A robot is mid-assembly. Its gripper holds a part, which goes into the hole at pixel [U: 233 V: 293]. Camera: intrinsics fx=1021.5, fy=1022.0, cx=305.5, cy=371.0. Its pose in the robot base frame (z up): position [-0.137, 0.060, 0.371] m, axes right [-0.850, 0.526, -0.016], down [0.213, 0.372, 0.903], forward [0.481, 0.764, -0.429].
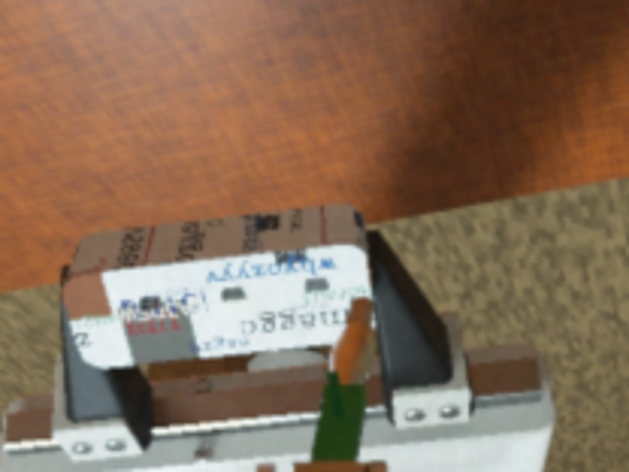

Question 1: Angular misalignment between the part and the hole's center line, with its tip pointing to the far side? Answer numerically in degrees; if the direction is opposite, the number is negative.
-5
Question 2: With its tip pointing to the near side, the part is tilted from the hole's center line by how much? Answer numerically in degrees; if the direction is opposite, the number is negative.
5
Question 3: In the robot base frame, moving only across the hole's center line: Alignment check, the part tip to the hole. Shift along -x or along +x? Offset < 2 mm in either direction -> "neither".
+x
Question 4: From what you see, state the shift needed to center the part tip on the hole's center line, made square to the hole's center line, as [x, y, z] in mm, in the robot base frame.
[23.3, -5.1, 4.6]
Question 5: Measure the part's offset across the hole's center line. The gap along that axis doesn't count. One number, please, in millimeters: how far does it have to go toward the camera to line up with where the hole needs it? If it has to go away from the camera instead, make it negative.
-9.4 mm
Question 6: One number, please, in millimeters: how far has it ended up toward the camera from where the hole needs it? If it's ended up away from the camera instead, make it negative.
+9.4 mm
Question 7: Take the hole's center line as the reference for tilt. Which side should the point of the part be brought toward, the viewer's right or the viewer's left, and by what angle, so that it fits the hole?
The viewer's left, 8°
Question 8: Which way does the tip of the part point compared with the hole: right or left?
Right
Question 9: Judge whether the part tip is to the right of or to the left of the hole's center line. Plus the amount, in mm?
Right, 22.4 mm
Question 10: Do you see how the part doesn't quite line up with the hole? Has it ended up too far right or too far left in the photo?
It's ended up too far right.
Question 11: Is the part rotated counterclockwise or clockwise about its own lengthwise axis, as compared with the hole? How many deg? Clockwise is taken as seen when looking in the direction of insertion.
Can't tell exactly from this view: probably between 31 degrees clockwise and 5 degrees counterclockwise. I'd look again from closer, or from another side.
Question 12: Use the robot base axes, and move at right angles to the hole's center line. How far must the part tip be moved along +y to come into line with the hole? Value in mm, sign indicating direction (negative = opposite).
-5.1
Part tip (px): [361, 302]
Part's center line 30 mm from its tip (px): [339, 428]
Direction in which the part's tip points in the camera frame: [0.14, -0.65, 0.74]
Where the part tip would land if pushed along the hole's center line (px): [357, 251]
